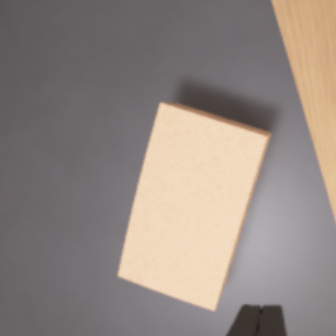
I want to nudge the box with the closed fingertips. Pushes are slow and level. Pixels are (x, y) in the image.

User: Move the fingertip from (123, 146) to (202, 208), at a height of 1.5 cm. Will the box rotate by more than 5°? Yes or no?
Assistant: No
